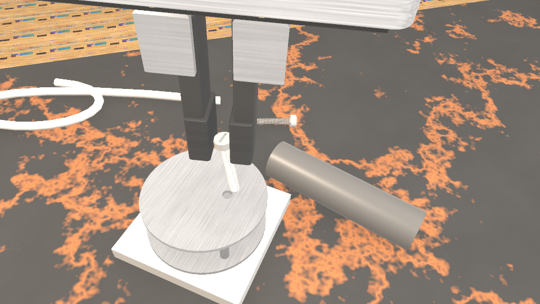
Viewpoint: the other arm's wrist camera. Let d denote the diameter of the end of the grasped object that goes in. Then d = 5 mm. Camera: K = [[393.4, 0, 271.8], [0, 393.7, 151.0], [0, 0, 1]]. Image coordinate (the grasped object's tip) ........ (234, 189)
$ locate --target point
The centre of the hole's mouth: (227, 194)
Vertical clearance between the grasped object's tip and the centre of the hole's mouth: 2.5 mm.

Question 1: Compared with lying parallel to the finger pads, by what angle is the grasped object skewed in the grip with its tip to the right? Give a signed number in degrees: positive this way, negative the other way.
+9

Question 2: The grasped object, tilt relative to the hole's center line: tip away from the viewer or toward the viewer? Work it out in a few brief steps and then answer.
Tip at (234, 189)
30 mm back along its center line: (225, 147)
If it were straight, that would be at (234, 150)
The difference has a component of 3.4 px away from the viewer
At about 1.51 px/mm, that's 3.4 / 1.51 = 2.3 mm
Its top leans asin(2.3 / 30) = 4° that way, so its tip points toward the viewer
Answer: Toward

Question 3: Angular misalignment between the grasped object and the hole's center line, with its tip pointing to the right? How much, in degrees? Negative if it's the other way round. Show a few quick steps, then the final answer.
Tip at (234, 189)
30 mm back along its center line: (225, 147)
If it were straight, that would be at (234, 150)
The difference has a component of 9.1 px to the left
At about 2.1 px/mm, that's 9.1 / 2.1 = 4.3 mm
Its top leans asin(4.3 / 30) = 8° that way, so its tip points to the right
Answer: +8

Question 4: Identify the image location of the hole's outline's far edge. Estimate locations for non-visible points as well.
(227, 190)

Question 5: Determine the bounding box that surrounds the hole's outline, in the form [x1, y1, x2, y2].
[222, 190, 232, 198]

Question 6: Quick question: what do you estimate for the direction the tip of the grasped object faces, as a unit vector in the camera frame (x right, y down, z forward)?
[0.09, 0.73, 0.68]

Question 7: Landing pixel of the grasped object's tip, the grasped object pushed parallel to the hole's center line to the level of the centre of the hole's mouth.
(235, 191)
